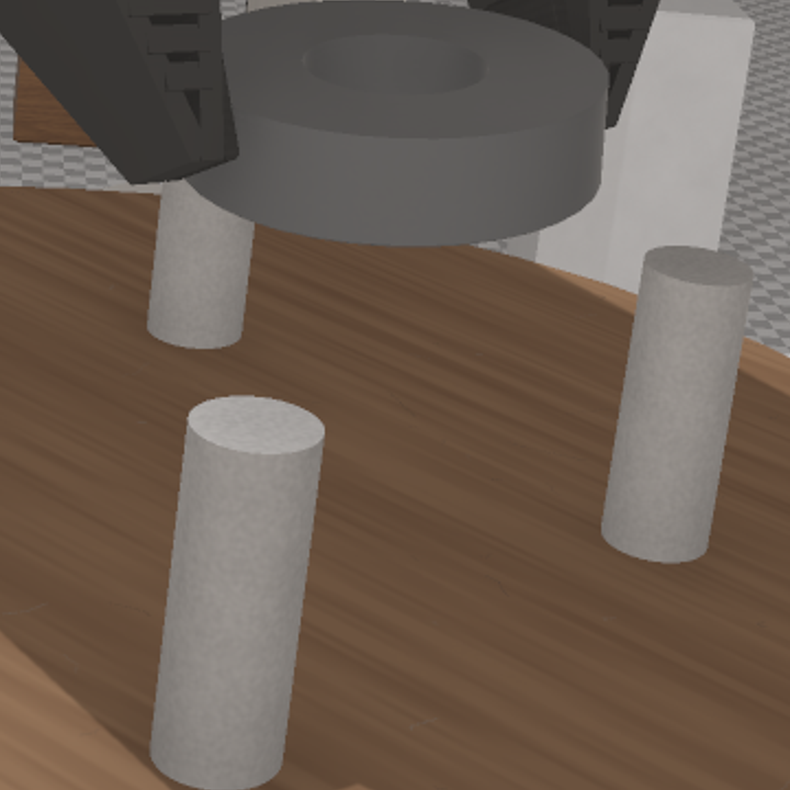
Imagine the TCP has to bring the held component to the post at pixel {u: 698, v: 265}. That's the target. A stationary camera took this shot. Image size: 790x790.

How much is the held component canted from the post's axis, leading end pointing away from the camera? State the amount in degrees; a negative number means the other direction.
3

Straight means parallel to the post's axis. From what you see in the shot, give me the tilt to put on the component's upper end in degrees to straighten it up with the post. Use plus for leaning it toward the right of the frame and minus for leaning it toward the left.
4°

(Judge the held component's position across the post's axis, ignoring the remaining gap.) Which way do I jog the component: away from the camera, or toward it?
toward

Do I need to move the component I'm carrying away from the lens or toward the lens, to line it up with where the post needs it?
I need to move it toward the lens.
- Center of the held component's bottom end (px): (390, 165)
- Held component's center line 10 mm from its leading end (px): (394, 87)
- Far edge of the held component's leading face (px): (410, 96)
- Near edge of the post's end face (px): (699, 284)
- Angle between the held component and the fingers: 31 degrees
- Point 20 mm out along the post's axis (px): (725, 103)
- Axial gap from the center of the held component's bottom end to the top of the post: 4 mm
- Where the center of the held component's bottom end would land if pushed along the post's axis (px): (386, 194)
